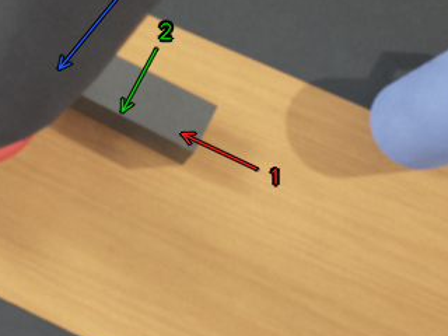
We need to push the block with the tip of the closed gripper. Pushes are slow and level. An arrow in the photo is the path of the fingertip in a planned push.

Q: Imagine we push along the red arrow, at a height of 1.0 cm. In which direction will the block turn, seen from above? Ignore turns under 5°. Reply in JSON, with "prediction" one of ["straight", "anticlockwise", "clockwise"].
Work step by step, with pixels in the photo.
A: The push goes from (256, 169) to (182, 133).
In the photo, it goes mostly left.
The center of mass is at (132, 103). Projected to the push's height, it's at (131, 109).
The push's line passes through the center of mass.
Pushing left, through the center of mass, slides it with almost no turn.
Answer: {"prediction": "straight"}
